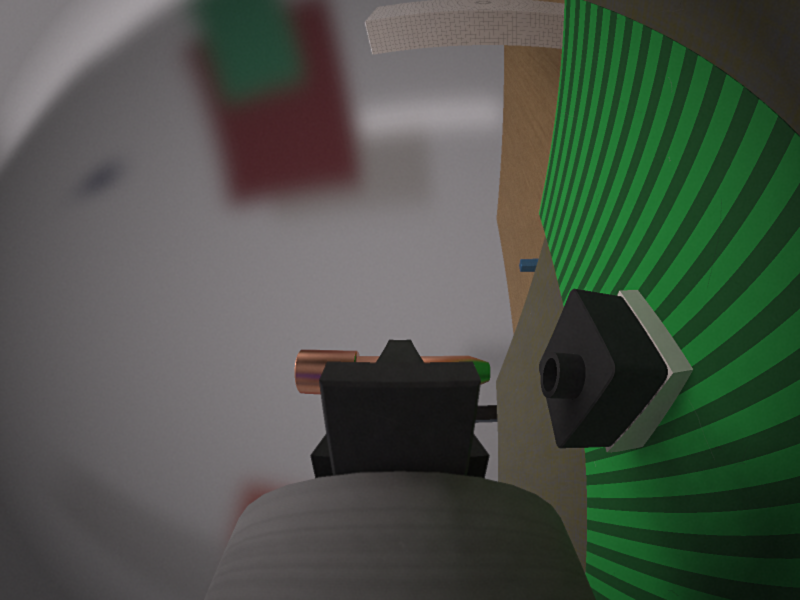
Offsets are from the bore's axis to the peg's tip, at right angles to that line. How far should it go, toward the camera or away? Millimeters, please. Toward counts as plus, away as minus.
-2 mm
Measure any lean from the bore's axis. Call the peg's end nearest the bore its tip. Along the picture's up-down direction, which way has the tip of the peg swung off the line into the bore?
Upward
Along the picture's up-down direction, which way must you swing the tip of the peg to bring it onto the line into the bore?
Downward
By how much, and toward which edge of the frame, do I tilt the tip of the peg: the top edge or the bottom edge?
7.5° toward the bottom edge
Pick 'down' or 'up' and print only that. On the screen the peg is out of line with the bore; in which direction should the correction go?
up
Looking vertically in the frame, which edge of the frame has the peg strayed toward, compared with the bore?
The bottom edge
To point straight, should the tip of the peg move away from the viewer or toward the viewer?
toward
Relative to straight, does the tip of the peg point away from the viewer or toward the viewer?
away
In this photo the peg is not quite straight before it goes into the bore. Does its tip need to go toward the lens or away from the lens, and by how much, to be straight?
Toward the lens, 1.8°
